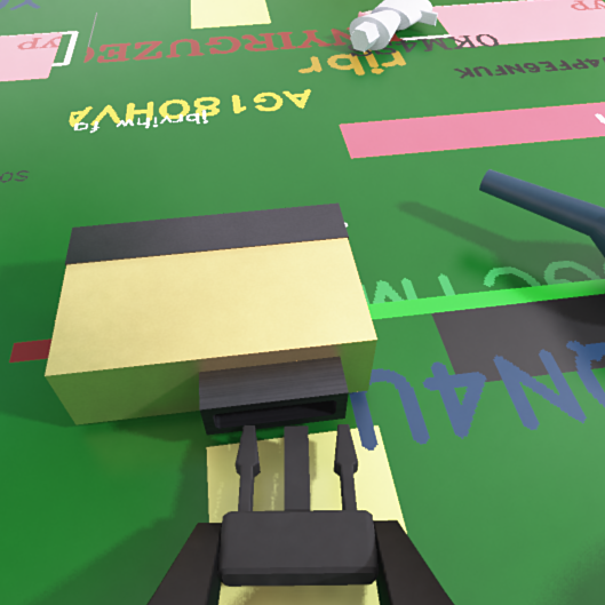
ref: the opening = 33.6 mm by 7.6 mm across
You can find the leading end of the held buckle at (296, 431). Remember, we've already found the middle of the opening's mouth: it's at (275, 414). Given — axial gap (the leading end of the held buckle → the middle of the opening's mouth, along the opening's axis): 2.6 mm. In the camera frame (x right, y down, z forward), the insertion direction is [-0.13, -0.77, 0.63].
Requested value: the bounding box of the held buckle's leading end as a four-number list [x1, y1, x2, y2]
[243, 424, 349, 438]
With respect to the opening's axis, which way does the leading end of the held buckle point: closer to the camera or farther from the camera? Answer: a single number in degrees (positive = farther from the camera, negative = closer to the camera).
+5
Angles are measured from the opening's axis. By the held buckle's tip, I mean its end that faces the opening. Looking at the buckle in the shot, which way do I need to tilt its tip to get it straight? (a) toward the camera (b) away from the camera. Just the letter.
a
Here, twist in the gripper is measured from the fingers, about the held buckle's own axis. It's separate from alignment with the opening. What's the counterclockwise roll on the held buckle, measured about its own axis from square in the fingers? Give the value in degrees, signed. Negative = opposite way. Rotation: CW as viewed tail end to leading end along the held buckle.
0
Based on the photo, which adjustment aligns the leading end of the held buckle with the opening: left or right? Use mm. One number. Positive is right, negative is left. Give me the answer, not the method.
-5
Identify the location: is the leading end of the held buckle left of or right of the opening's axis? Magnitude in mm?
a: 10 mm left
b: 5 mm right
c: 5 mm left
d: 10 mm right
b
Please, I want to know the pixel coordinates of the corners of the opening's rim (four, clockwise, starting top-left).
(212, 414), (337, 399), (335, 414), (215, 428)
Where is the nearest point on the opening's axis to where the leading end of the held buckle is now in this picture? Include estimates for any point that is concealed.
(276, 422)
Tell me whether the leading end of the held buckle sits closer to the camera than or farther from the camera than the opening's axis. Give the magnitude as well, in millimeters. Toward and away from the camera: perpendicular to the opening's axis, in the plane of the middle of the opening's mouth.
6 mm farther
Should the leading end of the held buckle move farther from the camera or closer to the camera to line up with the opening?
Closer
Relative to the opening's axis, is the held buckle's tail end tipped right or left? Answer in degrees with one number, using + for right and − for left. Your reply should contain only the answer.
-7
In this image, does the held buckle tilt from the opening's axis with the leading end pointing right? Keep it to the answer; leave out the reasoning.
Yes
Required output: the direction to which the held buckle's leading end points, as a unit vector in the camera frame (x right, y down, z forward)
[-0.01, -0.71, 0.70]
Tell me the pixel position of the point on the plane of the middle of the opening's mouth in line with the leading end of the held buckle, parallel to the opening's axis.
(295, 423)
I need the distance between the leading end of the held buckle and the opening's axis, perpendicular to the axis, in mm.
8
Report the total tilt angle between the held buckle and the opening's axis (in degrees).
9
